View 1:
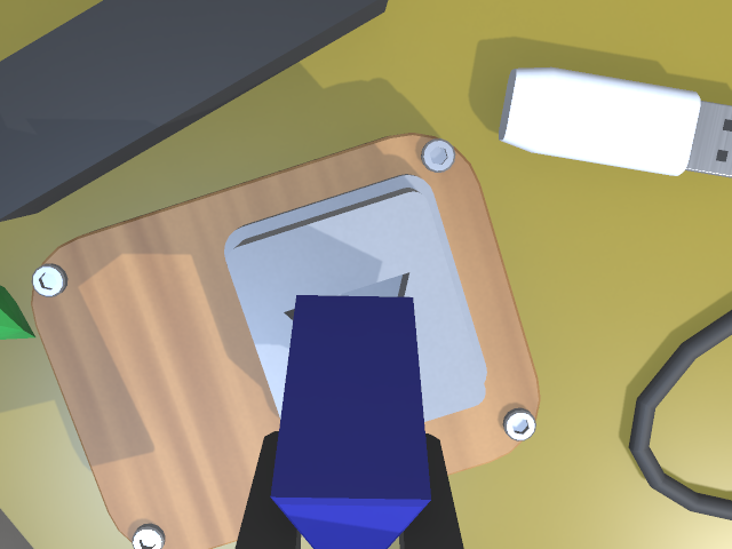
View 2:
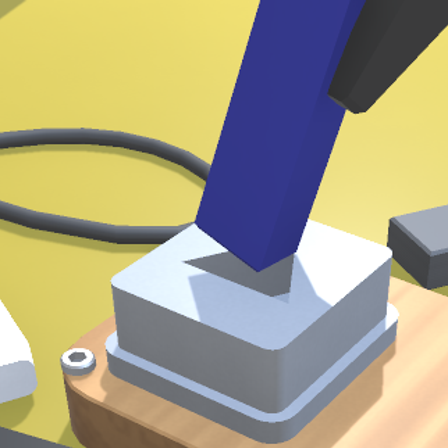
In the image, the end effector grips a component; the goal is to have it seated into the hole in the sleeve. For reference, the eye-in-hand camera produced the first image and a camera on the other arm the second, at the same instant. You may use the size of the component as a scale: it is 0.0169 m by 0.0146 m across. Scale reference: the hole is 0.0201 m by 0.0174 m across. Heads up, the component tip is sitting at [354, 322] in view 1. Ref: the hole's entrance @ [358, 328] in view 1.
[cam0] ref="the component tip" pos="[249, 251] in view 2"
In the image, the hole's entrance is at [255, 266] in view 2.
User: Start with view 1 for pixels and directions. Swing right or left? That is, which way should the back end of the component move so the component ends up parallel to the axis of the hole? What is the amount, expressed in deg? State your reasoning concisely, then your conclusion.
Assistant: Tip at [354, 322]
30 mm back along its center line: [351, 463]
If it were straight, that would be at [356, 376]
The difference has a component of 4.6 px left
At about 8.61 px/mm, that's 4.6 / 8.61 = 0.5 mm
Its back end leans asin(0.5 / 30) = 1° that way, so its tip points right
So: 1 deg right
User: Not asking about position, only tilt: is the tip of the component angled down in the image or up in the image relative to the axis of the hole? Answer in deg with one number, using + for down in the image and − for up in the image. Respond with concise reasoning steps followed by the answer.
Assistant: Tip at [354, 322]
30 mm back along its center line: [351, 463]
If it were straight, that would be at [356, 376]
The difference has a component of 92.9 px down in the image
At about 8.29 px/mm, that's 92.9 / 8.29 = 11.2 mm
Its back end leans asin(11.2 / 30) = 22° that way, so its tip points up in the image
So: -22
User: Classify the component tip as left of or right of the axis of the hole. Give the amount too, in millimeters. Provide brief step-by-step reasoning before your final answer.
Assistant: Tip at [354, 322], hole at [358, 328]
Gap along the axis ≈ 3.4 mm
Pushed straight in, it lands at [354, 317]
Its miss has a component of 4.0 px left
Scale that way ≈ 6.58 px/mm
Offset = 4.0 / 6.58 = 0.6 mm
So: 0.6 mm left
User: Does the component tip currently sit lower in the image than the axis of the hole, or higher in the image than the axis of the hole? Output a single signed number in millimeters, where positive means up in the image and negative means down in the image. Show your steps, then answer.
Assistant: Tip at [354, 322], hole at [358, 328]
Gap along the axis ≈ 3.4 mm
Pushed straight in, it lands at [354, 317]
Its miss has a component of 10.6 px up in the image
Scale that way ≈ 6.45 px/mm
Offset = 10.6 / 6.45 = 1.6 mm
So: +1.6
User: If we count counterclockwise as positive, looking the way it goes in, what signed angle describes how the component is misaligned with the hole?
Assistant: -19°
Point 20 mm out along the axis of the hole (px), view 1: [359, 360]
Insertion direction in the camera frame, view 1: [-0.02, -0.15, 0.99]
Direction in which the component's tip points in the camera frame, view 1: [0.00, -0.51, 0.86]
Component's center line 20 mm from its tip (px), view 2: [291, 122]
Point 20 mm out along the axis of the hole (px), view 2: [255, 143]
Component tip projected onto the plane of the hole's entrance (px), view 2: [249, 271]
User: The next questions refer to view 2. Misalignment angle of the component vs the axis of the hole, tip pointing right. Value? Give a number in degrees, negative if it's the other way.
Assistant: -18
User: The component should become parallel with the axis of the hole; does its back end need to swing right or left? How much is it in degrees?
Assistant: 18 deg left
